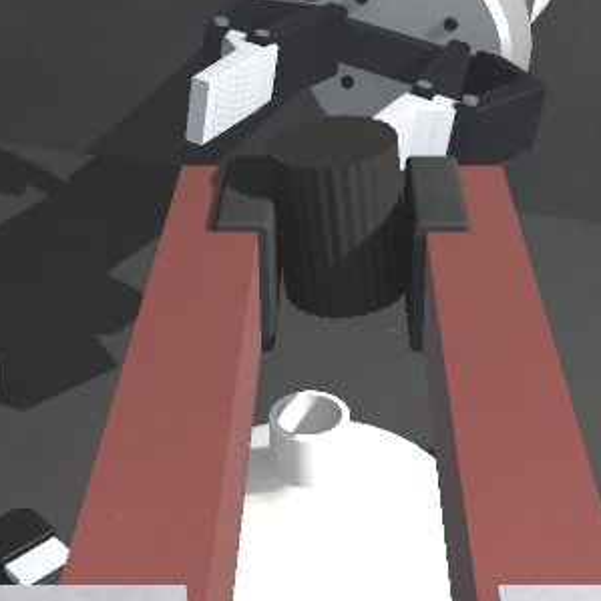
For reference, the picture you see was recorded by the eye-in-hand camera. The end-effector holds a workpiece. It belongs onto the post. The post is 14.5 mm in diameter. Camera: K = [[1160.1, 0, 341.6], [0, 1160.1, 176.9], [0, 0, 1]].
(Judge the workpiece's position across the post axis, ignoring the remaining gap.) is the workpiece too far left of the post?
no
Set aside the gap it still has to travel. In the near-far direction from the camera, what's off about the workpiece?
It's too near the camera.
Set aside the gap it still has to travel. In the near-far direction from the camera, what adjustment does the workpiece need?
Move it farther from the camera.
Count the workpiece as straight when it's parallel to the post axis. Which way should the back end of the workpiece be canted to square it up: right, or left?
It should be canted right.
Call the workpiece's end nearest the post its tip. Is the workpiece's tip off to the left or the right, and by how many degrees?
The right, 6°
